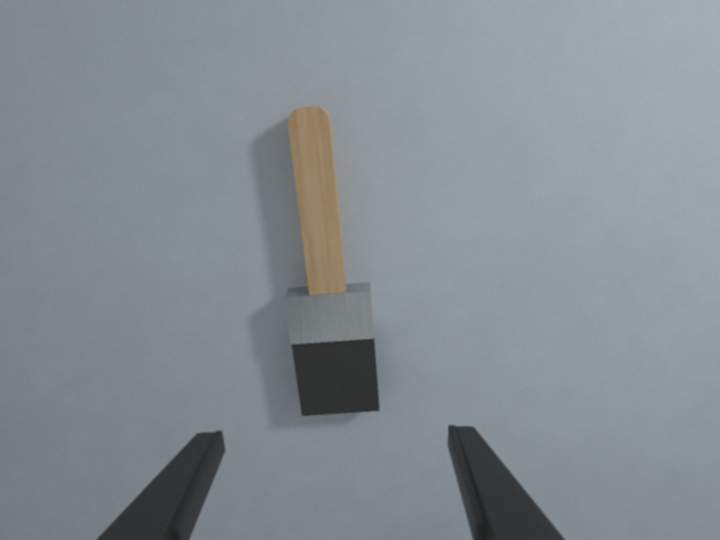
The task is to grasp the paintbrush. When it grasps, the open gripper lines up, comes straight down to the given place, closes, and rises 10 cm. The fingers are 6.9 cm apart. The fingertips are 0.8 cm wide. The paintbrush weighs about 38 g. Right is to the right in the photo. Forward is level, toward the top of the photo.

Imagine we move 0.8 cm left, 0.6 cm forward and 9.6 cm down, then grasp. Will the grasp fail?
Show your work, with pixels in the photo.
Open fingertips: [262, 300] and [397, 297]
Their height above the table: 0.6 cm
Way in: clear.
The fingers overlap it by 0.7 cm from their tips.
Width at the pads: 4.2 cm
Once gripped, the pads press on it head-on.
Weight: about 38 g
Center of mass: [329, 298], 0.1 cm horizontally from the middle of where it's gripped
The pads can hold that.
Answer: No

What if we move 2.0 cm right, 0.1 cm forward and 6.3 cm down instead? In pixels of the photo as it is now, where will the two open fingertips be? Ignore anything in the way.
[311, 338] and [466, 335]

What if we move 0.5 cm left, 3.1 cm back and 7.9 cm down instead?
[267, 381] and [404, 378]

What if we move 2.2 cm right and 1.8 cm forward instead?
[293, 389] and [526, 383]

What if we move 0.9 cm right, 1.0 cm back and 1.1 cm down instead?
[261, 440] and [464, 435]

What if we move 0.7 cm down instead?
[231, 424] and [443, 419]

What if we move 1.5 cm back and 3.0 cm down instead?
[251, 418] and [430, 413]

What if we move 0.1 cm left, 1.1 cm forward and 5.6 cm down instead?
[257, 326] and [420, 322]
